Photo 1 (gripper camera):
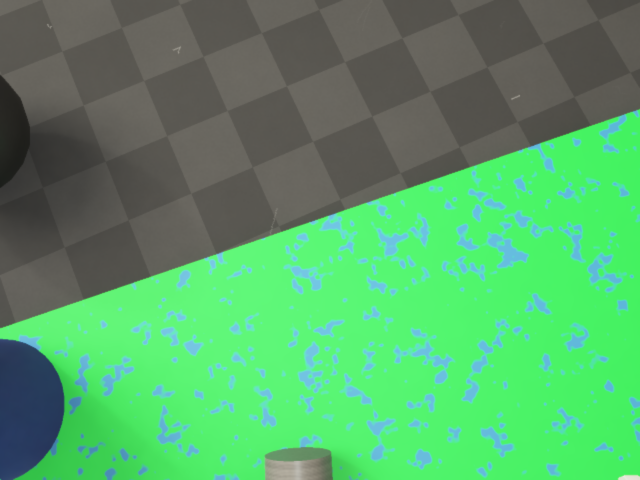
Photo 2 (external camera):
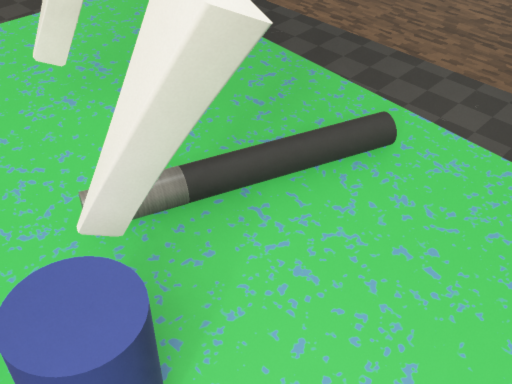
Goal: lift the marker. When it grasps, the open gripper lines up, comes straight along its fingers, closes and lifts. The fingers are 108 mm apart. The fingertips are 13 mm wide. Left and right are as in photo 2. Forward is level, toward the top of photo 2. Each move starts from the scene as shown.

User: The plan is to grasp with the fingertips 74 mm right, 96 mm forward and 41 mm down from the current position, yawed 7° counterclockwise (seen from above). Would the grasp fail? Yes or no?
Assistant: Yes

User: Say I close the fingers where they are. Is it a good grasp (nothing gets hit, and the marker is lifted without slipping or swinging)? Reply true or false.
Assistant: false

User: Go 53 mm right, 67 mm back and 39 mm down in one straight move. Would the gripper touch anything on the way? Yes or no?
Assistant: Yes

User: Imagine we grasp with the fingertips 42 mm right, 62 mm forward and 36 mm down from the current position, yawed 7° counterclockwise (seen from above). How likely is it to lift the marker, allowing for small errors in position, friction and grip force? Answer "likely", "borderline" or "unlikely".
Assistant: likely

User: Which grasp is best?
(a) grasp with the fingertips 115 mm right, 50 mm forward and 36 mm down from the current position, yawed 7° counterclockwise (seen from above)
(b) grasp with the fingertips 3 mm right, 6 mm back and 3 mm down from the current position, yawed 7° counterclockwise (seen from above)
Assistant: (a)

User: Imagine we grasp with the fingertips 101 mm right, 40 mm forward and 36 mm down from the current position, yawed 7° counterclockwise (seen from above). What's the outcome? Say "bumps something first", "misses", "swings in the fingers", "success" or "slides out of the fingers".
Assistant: success

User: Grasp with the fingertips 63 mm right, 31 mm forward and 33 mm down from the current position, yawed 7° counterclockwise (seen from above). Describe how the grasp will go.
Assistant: It's held firmly, and lifts cleanly.

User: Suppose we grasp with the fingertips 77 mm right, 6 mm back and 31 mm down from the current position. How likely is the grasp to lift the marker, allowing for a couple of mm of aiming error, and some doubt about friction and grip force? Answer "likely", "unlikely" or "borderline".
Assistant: borderline
